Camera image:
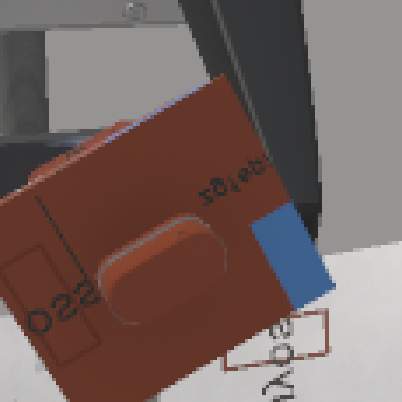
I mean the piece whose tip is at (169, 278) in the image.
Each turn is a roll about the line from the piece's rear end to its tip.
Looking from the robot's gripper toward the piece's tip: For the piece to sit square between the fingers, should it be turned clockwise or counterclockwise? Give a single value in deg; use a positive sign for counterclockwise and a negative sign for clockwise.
27

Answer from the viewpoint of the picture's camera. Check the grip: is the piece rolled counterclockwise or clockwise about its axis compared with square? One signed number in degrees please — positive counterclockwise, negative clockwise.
27

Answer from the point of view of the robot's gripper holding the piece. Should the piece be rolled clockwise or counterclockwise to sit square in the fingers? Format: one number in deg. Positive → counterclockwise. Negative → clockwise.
27

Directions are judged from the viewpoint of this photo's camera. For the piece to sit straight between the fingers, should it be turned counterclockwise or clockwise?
Clockwise
